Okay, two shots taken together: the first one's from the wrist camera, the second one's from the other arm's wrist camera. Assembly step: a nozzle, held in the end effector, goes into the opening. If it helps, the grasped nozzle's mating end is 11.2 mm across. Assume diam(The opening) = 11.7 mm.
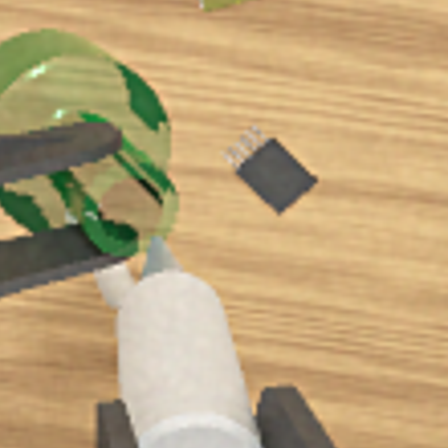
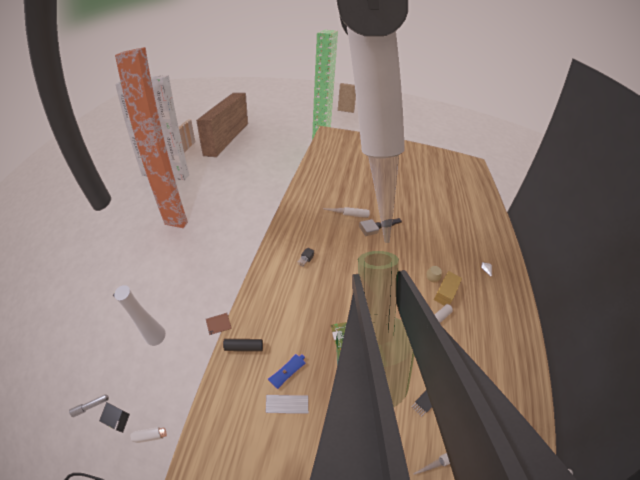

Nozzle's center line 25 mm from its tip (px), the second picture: [385, 186]
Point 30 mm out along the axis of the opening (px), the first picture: [180, 268]
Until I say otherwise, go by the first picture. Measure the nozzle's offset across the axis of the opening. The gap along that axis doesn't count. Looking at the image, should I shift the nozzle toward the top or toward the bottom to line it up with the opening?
Shift it toward the top of the image.
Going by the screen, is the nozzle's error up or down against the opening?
The error is down on the screen.
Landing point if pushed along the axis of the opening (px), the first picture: [146, 229]
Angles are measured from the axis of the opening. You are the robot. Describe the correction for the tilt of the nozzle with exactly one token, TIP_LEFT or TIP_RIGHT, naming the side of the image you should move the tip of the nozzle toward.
TIP_LEFT
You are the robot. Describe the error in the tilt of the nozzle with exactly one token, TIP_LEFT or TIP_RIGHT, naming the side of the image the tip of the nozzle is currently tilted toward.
TIP_RIGHT
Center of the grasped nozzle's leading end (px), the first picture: [156, 241]
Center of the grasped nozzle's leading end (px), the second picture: [387, 241]
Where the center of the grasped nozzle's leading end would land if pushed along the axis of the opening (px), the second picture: [386, 256]
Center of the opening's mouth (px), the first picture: [131, 210]
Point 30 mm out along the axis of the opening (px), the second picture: [377, 188]
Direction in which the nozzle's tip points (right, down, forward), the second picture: [0.15, 0.80, 0.58]
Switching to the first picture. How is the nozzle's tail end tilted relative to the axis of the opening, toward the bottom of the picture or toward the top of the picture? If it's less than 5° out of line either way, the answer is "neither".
neither
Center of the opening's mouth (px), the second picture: [378, 259]
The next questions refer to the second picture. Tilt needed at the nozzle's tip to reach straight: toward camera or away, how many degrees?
Toward, 13°
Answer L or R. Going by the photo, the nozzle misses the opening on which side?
R
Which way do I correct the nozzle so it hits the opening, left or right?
left
